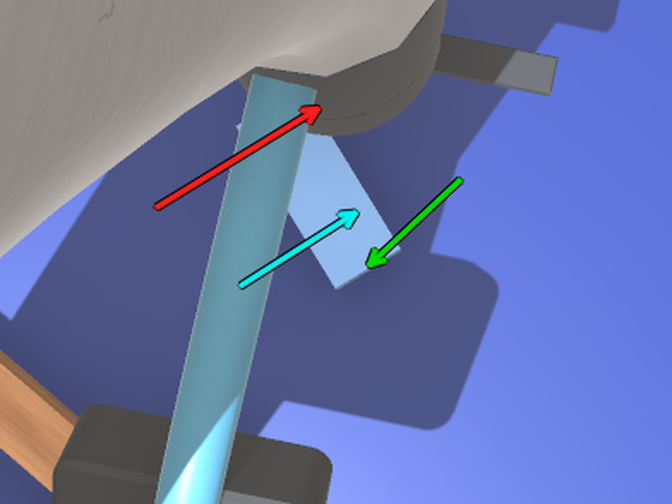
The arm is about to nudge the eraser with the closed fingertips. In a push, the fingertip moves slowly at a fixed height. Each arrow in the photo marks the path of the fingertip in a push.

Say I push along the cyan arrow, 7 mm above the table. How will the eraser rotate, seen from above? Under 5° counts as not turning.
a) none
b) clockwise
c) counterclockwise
c
